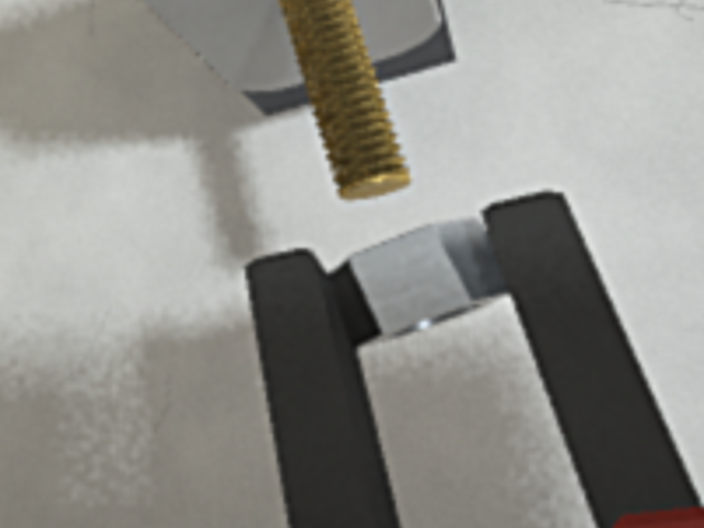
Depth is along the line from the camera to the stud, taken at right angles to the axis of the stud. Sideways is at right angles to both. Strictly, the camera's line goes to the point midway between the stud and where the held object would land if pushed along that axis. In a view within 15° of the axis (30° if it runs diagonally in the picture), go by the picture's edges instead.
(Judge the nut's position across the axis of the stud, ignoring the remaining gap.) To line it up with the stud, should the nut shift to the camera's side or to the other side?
the other side
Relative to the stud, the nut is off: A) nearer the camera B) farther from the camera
A
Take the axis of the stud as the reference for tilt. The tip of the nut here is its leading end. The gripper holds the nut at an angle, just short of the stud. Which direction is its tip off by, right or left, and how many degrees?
Left, 9 degrees
